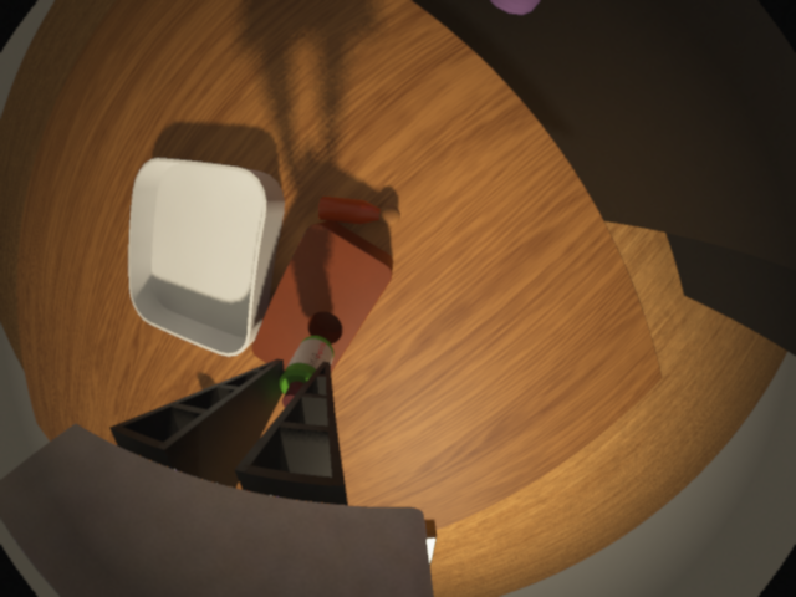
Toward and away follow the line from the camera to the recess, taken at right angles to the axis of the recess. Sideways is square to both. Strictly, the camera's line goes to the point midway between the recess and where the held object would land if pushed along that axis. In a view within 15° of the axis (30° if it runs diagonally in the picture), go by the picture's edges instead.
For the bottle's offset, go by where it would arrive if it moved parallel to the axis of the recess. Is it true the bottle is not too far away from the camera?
No

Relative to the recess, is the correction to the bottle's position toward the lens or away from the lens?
Toward the lens

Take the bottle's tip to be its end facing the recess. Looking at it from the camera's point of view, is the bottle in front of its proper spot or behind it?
behind
